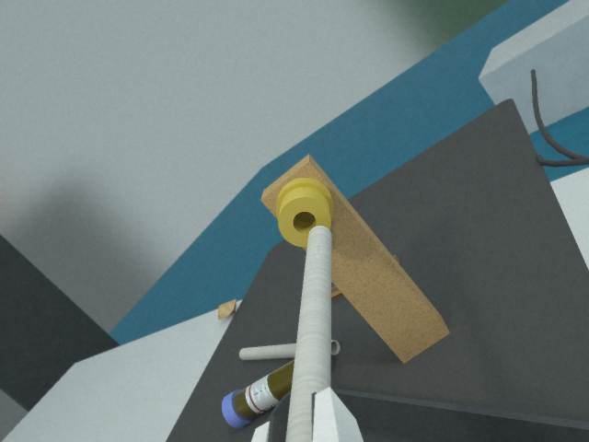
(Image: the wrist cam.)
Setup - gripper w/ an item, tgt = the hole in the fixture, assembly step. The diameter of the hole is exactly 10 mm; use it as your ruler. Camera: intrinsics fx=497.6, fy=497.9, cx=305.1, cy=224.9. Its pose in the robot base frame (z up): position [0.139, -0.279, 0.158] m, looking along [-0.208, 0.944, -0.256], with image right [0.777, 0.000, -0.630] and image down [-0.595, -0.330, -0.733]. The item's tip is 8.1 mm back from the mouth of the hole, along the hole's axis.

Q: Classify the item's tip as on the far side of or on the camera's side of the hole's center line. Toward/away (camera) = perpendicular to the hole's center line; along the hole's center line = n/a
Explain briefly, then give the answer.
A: Tip at (320, 236), hole at (304, 222)
Gap along the axis ≈ 8.1 mm
Pushed straight in, it lands at (319, 229)
Its miss has a component of 7.6 px away from the camera
Scale that way ≈ 2.17 px/mm
Offset = 7.6 / 2.17 = 3.5 mm
Final answer: Far side
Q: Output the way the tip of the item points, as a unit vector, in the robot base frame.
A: [0.09, 1.00, 0.02]
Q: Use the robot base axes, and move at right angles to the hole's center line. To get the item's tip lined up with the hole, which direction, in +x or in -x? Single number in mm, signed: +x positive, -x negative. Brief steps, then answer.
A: Move right ≈ -6.4 mm, along [0.80, 0.00, -0.60]
Move away from the camera ≈ -3.5 mm, along [-0.60, 0.00, -0.80]
x: -6.4 × 0.8 + -3.5 × -0.6 = -3.0 mm
Final answer: -3.0
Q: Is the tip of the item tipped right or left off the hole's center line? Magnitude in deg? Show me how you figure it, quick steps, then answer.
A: Tip at (320, 236)
50 mm back along its center line: (316, 299)
If it were straight, that would be at (324, 290)
The difference has a component of 8.3 px left
At about 3.06 px/mm, that's 8.3 / 3.06 = 2.7 mm
Its rear end leans asin(2.7 / 50) = 3° that way, so its tip points right
Final answer: Right, 3°
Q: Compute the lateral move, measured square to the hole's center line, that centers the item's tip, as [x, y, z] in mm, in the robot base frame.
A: [-3.0, 0.0, 6.6]
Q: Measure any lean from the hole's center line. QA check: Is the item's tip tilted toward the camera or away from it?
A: The tip is tilted 4° toward the camera.
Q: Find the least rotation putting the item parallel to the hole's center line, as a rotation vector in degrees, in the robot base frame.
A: [-1, 0, 5]
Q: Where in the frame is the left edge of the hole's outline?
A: (293, 223)
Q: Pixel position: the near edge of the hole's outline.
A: (304, 211)
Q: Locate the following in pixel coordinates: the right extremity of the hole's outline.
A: (316, 222)
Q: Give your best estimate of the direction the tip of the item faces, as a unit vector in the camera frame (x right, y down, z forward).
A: [0.05, -0.40, 0.92]
